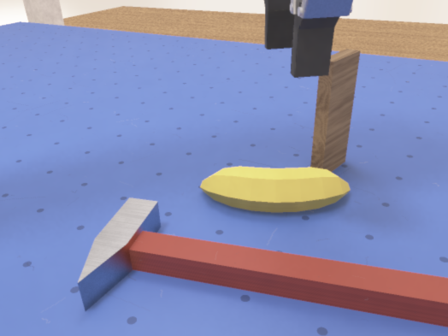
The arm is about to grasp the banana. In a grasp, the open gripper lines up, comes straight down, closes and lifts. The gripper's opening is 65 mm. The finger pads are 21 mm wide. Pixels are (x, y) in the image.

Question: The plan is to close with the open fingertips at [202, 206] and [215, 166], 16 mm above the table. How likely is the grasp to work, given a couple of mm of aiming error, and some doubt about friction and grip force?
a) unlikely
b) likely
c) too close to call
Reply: c
